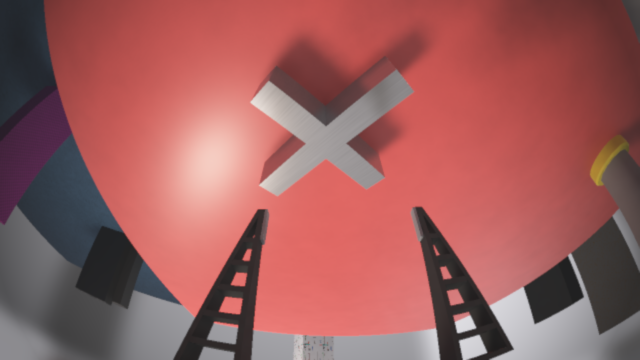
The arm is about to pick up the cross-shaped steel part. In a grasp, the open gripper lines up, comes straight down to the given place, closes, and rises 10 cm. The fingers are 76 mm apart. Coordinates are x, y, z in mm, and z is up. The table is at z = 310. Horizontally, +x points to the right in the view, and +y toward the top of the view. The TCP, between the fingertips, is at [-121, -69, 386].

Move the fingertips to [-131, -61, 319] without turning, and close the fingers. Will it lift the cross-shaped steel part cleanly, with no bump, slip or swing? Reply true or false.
true
